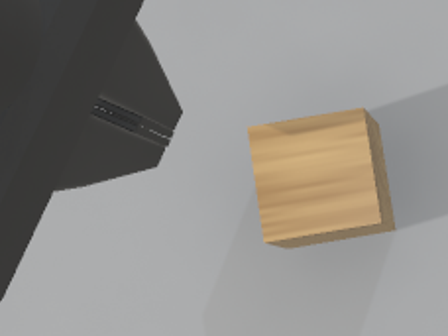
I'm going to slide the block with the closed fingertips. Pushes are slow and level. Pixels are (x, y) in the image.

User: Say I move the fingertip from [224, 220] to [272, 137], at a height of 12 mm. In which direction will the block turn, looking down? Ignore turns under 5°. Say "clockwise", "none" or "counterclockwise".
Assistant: clockwise

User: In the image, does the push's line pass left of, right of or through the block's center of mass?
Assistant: Left of it

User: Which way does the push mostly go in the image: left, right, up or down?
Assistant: up
